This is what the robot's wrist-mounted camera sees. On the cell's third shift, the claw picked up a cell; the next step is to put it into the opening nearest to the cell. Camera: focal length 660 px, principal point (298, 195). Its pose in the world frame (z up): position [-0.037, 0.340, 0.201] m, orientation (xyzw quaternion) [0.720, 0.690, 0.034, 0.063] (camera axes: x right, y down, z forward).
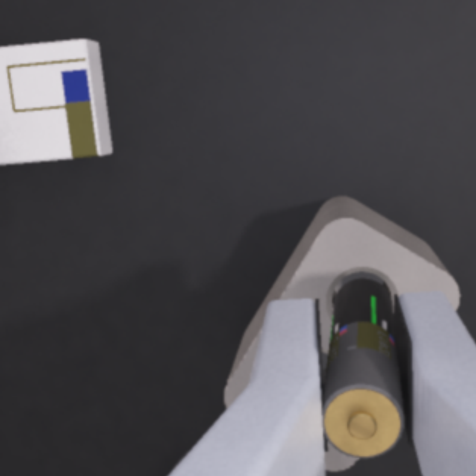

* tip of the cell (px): (363, 305)

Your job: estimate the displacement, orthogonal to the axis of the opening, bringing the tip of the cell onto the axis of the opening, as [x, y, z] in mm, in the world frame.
[1.0, 0.1, 0.0]
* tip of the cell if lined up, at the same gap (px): (363, 309)

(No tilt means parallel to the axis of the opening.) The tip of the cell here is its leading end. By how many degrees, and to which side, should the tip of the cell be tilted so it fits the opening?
4.7° to the left
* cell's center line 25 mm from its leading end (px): (362, 353)
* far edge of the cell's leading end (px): (368, 331)

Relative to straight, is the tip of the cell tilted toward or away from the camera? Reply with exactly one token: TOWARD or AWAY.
TOWARD
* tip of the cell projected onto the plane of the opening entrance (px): (362, 298)

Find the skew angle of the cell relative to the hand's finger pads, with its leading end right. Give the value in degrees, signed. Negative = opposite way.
5.4
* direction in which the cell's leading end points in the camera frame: [0.10, -0.24, 0.97]

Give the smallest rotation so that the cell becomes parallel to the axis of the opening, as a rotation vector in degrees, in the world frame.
[-4, -6, 0]

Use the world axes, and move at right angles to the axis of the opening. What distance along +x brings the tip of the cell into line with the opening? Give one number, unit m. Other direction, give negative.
0.001

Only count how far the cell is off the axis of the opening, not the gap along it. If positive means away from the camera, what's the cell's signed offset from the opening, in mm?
-1 mm

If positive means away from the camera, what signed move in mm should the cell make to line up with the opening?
+1 mm
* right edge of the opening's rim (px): (392, 297)
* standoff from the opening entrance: 0.005 m

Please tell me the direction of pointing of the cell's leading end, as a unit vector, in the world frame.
[-0.10, 0.07, -0.99]
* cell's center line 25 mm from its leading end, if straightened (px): (370, 341)
